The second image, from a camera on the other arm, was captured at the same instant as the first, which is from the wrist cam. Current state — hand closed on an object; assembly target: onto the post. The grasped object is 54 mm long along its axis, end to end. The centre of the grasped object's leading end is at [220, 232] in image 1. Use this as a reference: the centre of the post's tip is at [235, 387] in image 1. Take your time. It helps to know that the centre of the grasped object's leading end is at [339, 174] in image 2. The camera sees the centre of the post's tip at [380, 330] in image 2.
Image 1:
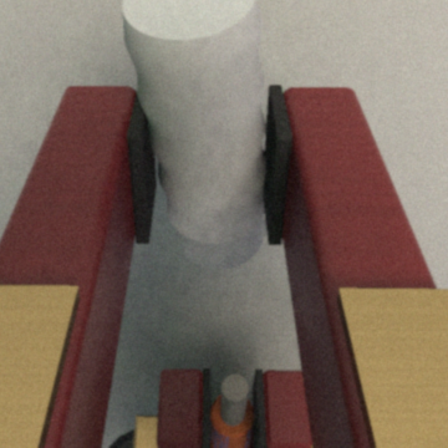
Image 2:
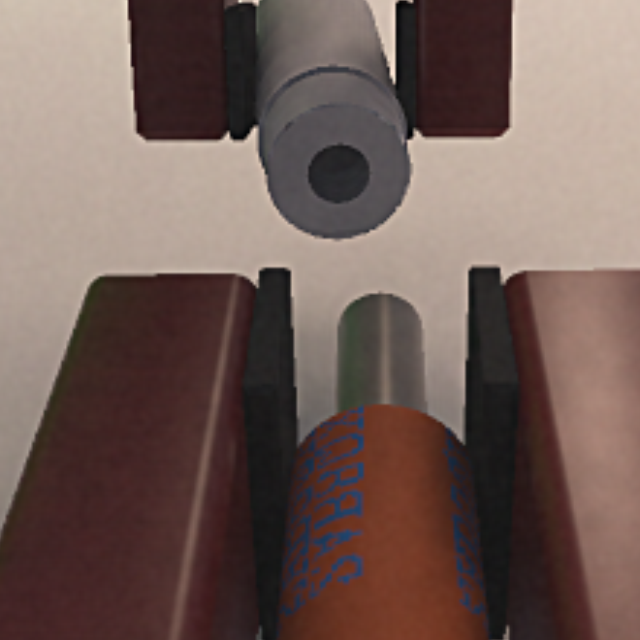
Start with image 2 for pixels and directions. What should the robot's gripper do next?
Swing the object's back end 6° to the right, pivoting on its leading end. Shift the object 4.3 mm to the right and 10.6 mm nearer to the camera. Then guide it straight on.
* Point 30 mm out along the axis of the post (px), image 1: [240, 337]
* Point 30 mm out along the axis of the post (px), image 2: [378, 178]
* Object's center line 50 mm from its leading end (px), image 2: [313, 35]
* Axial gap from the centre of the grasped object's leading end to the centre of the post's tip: 55.3 mm
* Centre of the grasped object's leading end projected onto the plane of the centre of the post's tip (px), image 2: [325, 439]
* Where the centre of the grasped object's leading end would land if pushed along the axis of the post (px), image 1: [216, 347]
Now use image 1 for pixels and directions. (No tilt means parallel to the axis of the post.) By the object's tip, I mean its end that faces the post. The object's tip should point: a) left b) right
a
